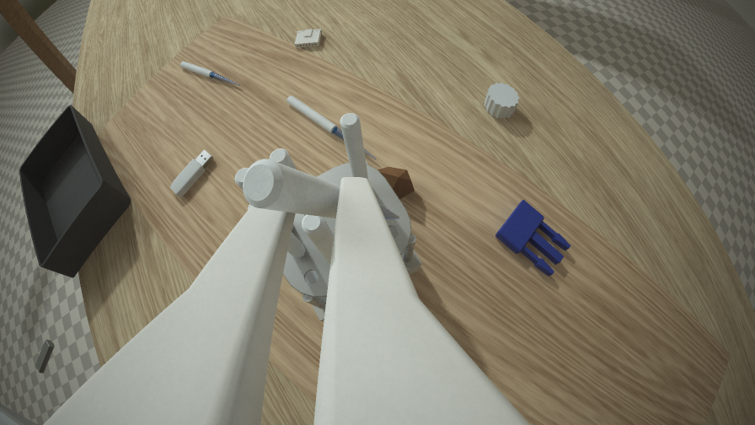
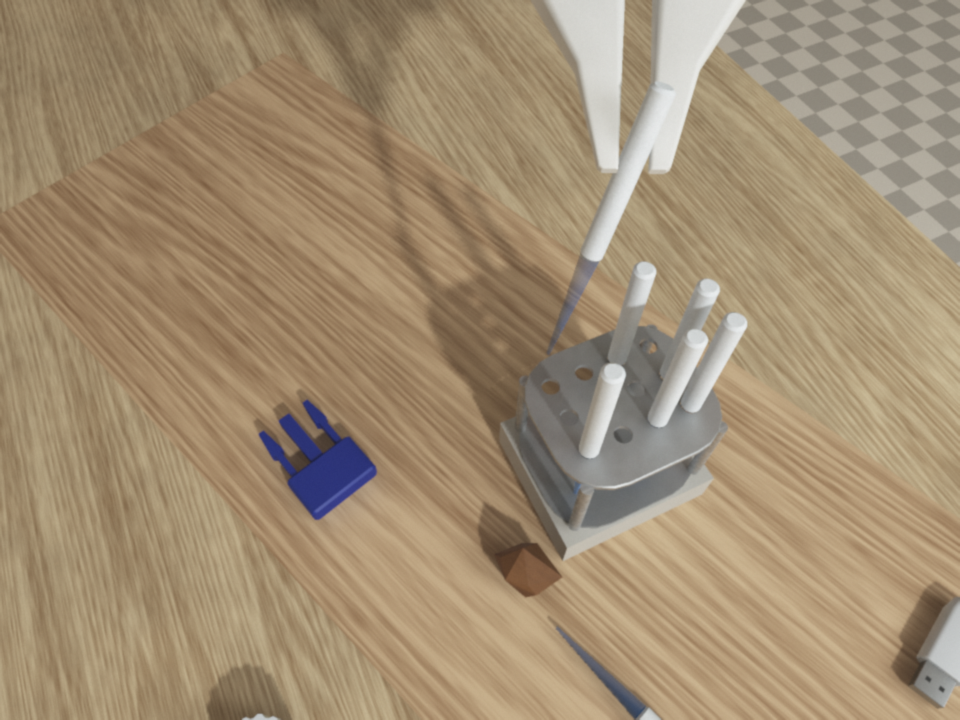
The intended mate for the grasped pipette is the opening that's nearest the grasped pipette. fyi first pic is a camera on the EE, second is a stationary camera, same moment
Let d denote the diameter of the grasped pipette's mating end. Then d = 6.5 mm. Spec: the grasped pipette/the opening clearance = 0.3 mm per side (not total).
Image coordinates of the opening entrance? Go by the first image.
(391, 232)
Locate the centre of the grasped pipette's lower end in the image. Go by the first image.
(398, 217)
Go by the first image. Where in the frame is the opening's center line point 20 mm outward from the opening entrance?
(391, 217)
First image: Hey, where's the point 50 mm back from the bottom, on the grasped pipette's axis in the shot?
(361, 208)
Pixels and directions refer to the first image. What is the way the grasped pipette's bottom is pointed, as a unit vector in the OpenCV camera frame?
[0.28, 0.07, 0.96]
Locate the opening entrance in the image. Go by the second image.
(550, 386)
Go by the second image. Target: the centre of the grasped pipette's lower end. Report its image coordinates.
(548, 353)
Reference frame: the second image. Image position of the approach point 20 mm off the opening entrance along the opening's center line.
(555, 359)
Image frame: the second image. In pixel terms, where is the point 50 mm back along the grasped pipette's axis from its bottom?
(598, 237)
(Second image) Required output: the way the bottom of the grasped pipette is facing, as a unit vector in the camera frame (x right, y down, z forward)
[-0.25, 0.72, 0.65]
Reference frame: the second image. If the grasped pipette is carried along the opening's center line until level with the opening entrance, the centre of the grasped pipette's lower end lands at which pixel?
(543, 384)
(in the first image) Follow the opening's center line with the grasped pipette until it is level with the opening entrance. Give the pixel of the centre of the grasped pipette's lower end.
(397, 233)
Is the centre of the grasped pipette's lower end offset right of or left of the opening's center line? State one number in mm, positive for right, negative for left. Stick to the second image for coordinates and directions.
-3.0
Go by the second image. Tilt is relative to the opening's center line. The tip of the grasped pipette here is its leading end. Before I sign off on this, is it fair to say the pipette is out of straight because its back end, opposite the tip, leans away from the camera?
Yes
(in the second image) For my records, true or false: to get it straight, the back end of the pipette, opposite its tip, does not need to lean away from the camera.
True
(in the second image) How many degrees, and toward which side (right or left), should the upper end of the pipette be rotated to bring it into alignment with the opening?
11° to the left
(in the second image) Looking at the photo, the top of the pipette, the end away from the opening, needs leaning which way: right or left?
left
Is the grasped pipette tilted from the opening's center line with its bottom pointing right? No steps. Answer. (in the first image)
yes
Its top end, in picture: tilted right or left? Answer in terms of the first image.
left
